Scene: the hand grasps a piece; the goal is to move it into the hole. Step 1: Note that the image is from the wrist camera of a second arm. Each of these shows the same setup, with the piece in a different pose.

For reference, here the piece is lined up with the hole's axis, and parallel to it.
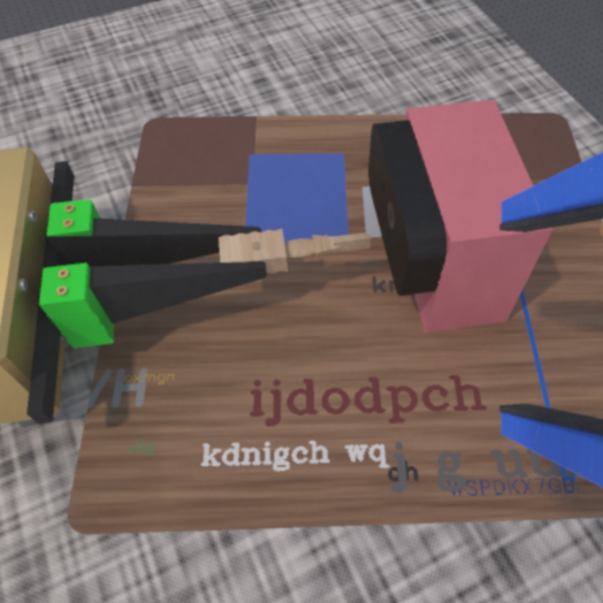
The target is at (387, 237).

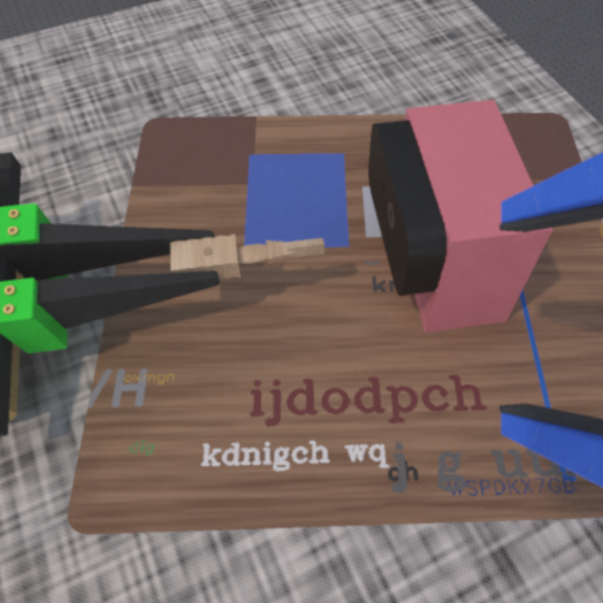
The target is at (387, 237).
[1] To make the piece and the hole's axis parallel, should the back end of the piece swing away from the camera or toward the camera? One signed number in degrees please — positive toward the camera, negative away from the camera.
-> 0
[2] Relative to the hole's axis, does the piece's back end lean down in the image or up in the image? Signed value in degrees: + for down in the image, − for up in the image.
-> 0
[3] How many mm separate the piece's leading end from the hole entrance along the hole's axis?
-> 28.9 mm

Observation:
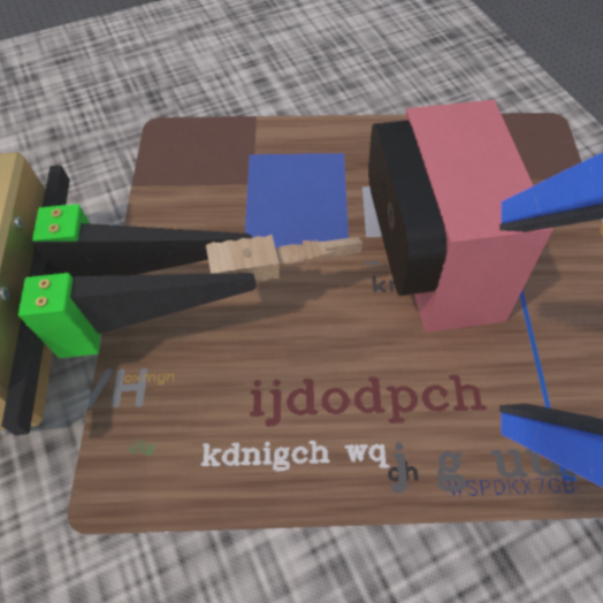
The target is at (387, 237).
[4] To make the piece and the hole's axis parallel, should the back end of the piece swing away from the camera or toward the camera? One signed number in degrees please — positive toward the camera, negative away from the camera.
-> -6
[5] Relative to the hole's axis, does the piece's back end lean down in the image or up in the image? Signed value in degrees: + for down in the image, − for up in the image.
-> 1
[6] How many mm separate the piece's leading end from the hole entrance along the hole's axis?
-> 13.1 mm

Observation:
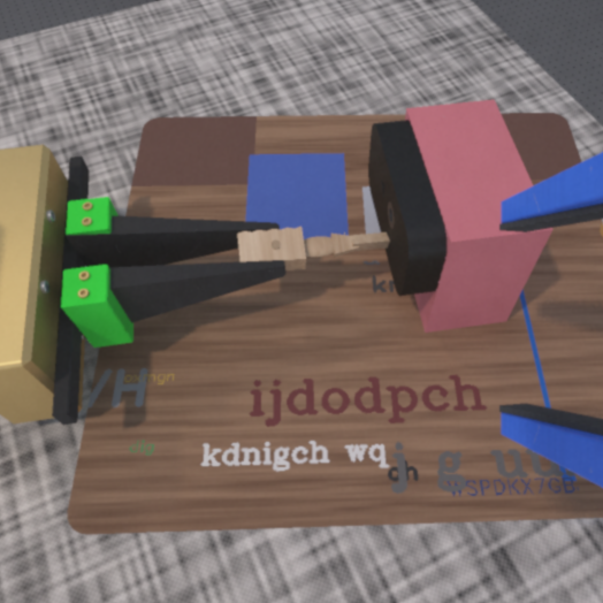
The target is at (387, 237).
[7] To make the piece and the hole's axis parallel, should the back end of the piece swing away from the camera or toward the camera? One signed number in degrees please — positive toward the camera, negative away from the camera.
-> -2
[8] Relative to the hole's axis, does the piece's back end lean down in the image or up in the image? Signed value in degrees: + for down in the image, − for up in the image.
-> -2
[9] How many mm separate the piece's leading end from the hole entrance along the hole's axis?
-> 0.3 mm

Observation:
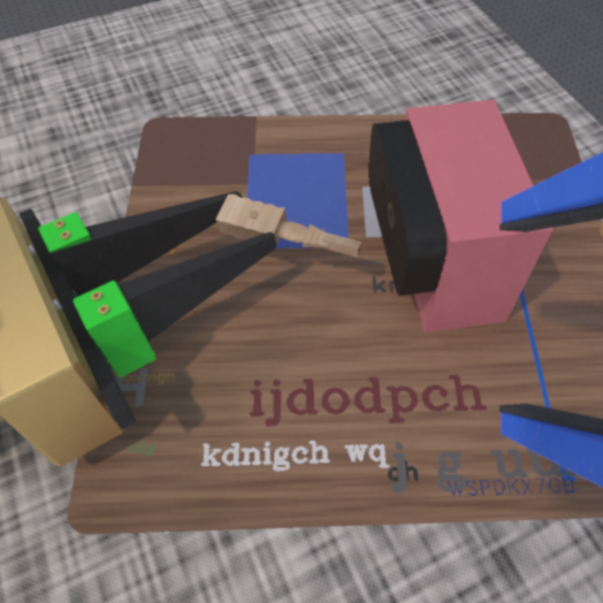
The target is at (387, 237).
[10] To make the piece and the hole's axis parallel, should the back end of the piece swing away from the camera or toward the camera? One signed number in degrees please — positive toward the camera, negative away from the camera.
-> 18
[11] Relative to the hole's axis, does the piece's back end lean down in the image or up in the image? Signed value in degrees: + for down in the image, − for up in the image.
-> -22
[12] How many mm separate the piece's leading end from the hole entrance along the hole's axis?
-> 13.3 mm

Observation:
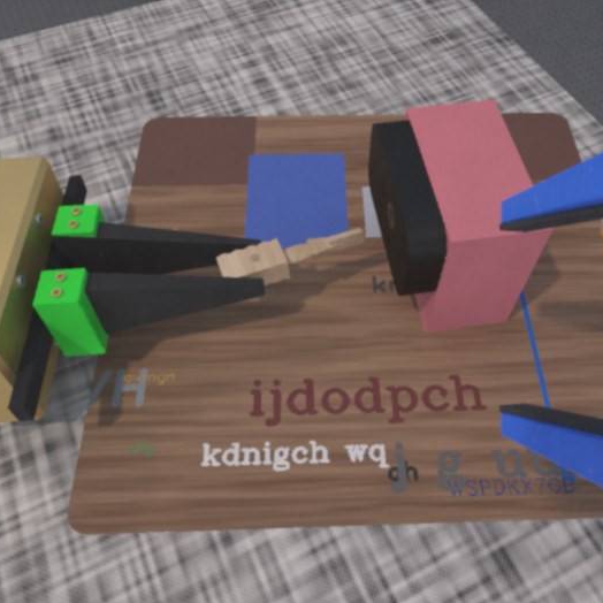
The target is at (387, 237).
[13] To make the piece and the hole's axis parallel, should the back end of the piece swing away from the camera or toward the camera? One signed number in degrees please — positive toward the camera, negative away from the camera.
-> -7
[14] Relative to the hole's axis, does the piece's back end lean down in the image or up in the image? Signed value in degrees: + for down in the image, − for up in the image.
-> 10
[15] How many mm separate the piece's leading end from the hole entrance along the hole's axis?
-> 10.3 mm

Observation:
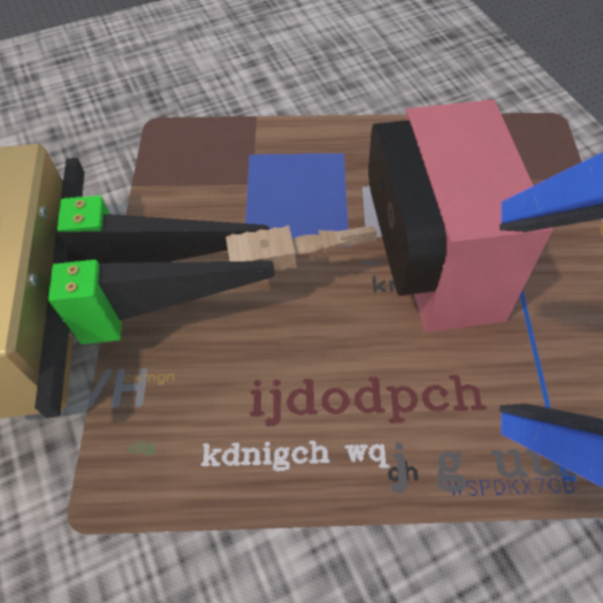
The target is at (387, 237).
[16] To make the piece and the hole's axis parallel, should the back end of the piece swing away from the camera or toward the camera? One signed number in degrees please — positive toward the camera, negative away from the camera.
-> -2
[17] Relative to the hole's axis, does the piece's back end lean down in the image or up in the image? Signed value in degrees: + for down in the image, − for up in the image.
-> 3
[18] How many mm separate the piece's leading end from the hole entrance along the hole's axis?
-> 4.9 mm

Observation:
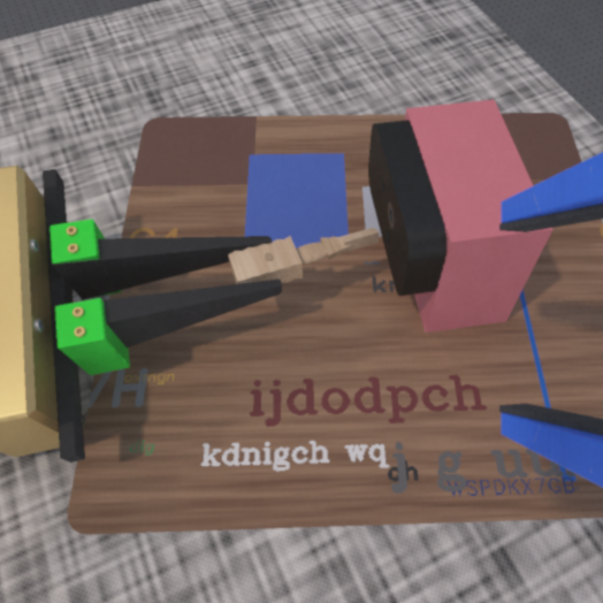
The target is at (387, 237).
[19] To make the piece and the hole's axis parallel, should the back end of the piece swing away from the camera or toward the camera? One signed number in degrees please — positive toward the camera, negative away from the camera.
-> -7
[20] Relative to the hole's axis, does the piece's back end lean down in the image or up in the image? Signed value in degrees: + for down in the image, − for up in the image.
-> 9
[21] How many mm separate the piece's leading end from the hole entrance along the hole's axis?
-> 4.6 mm
